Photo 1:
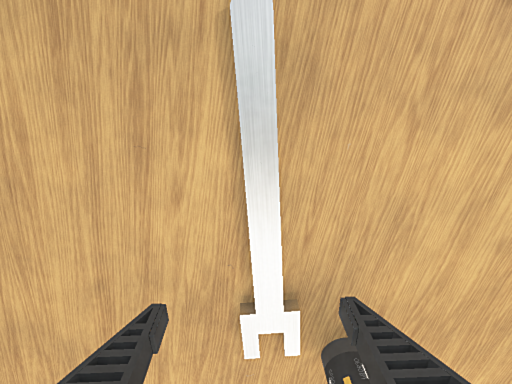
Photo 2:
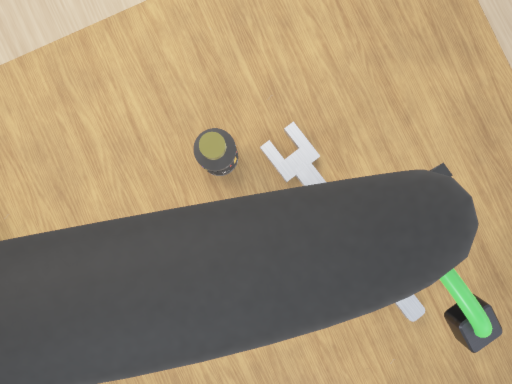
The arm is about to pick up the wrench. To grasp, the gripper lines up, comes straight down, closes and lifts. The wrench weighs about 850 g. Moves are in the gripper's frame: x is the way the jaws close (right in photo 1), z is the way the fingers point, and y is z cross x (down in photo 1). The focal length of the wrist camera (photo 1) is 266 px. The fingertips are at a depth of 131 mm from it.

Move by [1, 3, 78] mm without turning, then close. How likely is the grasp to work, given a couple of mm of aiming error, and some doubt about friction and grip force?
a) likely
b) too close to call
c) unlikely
b

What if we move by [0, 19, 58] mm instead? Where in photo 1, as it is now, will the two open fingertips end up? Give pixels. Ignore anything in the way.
[194, 267] and [311, 263]

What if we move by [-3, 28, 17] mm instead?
[178, 324] and [320, 319]
